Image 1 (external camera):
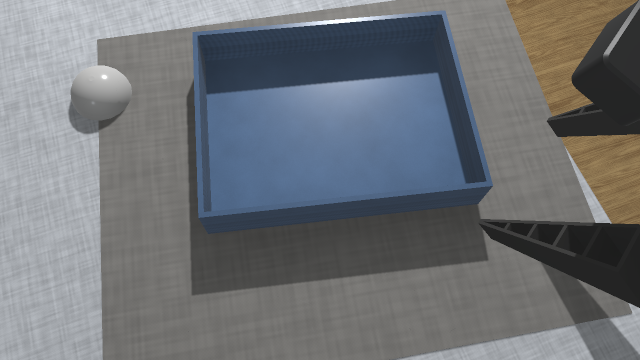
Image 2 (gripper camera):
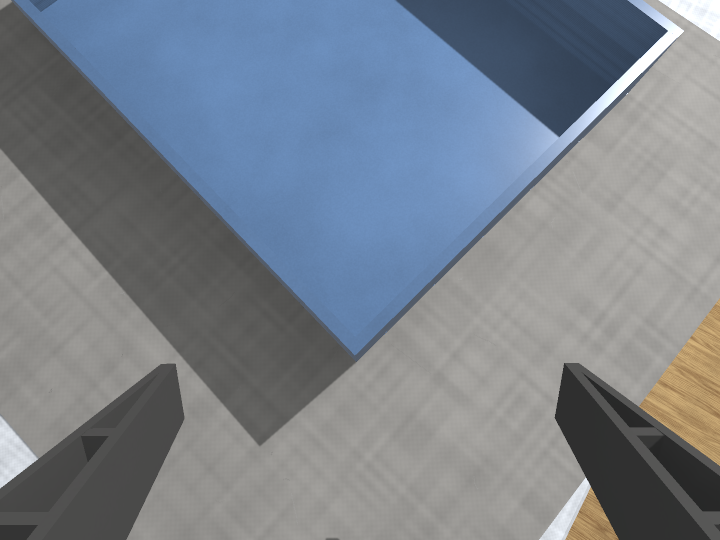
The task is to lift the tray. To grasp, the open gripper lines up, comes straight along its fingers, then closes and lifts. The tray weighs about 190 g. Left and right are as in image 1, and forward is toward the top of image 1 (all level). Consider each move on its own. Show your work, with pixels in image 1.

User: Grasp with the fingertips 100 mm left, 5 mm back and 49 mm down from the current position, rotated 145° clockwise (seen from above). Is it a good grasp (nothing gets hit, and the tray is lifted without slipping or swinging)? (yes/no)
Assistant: Open fingertips: (368, 266) and (369, 152)
Their height above the table: 15 mm
Way in: clear.
The fingers overlap it by 32 mm from their tips.
Width at the pads: 9 mm
Once gripped, the pads press on it head-on.
Weight: about 190 g
Center of mass: (332, 121)
The pads can hold that.
Answer: yes

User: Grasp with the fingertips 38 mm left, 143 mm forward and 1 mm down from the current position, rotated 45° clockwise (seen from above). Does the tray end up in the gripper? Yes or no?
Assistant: Open fingertips: (389, 17) and (502, 6)
Their height above the table: 63 mm
Way in: clear.
Between the pads: nothing. They close 26 mm short of it.
Answer: No

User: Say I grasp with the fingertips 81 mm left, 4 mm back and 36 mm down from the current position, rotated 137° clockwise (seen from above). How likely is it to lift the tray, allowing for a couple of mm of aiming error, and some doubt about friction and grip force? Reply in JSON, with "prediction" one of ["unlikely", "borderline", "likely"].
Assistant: Open fingertips: (386, 144) and (406, 260)
Their height above the table: 28 mm
Way in: clear.
The fingers overlap it by 18 mm from their tips.
Width at the pads: 3 mm
Once gripped, the pads press on it head-on.
Weight: about 190 g
Center of mass: (332, 121)
The pads can hold that.
Answer: {"prediction": "likely"}

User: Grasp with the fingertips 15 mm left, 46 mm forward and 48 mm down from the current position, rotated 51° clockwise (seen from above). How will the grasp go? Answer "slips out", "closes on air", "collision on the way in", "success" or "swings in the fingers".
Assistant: Open fingertips: (414, 148) and (528, 146)
Their height above the table: 16 mm
Way in: clear.
The fingers overlap it by 33 mm from their tips.
Width at the pads: 6 mm
Once gripped, the pads press on it head-on.
Weight: about 190 g
Center of mass: (332, 121)
The pads can hold that.
Answer: success

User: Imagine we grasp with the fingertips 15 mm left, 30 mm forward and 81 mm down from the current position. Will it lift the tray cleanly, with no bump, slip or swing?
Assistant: Open fingertips: (433, 222) and (489, 143)
Their height above the table: -18 mm
Way in: a finger hits the table at (460, 233).
Answer: No.

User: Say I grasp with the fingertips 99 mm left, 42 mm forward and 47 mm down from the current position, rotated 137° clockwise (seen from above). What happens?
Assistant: Open fingertips: (360, 100) and (376, 204)
Their height above the table: 17 mm
Way in: a finger hits the tray at (347, 199).
Answer: A finger hits the tray on the way in.
